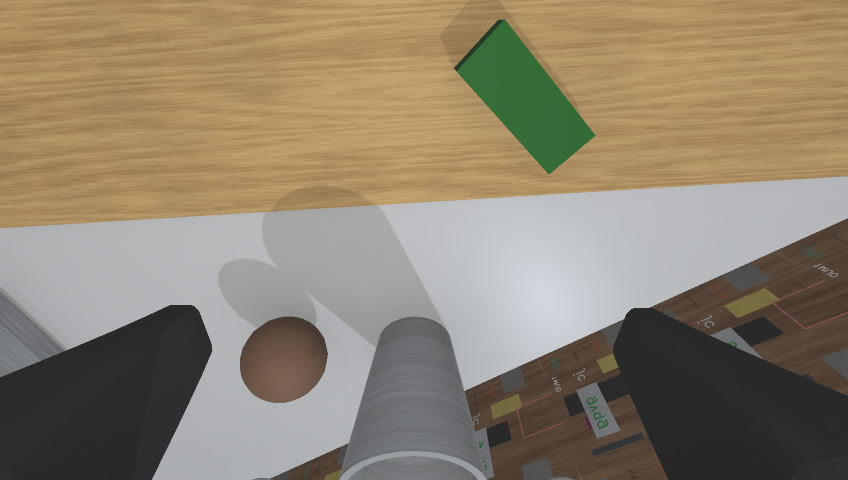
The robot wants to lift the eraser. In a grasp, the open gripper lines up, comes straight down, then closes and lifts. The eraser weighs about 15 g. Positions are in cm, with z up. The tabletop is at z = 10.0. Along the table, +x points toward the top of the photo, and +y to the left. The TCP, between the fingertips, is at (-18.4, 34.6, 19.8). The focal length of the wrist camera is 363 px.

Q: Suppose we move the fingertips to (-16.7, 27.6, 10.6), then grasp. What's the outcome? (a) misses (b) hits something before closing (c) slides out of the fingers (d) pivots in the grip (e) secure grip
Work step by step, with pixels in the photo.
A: Open fingertips: (452, 151) and (684, 155)
Their height above the table: 0.6 cm
Way in: clear.
The fingers overlap it by 0.7 cm from their tips.
They meet a corner or a slope.
That's too steep for friction to hold.
Answer: c

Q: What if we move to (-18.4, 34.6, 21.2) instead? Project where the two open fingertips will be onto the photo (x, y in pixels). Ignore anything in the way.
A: (174, 371) and (647, 373)

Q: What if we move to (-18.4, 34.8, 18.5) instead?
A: (221, 293) and (588, 296)
